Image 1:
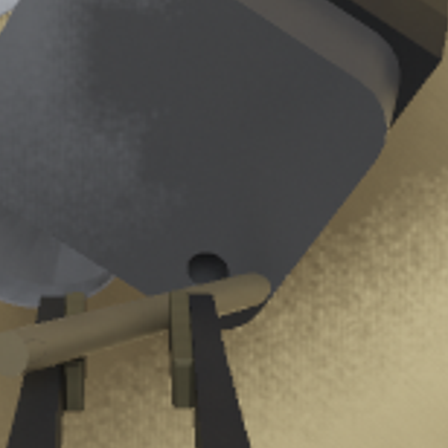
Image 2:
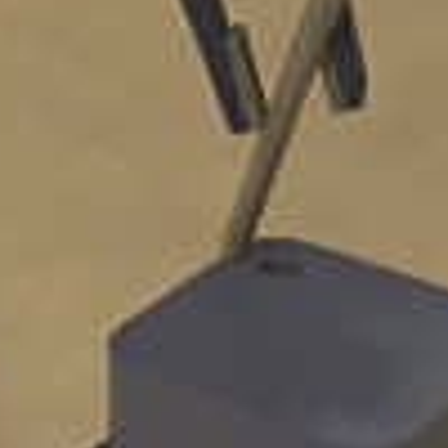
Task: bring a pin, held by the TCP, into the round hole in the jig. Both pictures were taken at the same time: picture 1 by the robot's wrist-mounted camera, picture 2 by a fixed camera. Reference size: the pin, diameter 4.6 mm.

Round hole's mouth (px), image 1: [207, 272]
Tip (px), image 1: [260, 287]
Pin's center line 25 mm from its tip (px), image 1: [178, 309]
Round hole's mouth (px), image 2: [282, 266]
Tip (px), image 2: [230, 255]
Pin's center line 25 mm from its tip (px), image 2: [270, 149]
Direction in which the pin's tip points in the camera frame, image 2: [-0.19, 0.60, 0.78]
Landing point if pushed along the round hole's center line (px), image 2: [230, 262]
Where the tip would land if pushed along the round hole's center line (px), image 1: [261, 283]
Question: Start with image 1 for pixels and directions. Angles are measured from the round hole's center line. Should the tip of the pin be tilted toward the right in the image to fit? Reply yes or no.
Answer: no
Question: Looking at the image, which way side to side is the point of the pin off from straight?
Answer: Right
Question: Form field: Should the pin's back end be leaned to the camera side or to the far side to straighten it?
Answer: The back end should be leaned 15.5° to the far side.
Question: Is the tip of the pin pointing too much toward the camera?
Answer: No
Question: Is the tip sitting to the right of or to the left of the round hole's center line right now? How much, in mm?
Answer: 7.6 mm right
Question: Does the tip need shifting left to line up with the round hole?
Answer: Yes
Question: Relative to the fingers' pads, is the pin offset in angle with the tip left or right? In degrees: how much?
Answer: 29.3° right
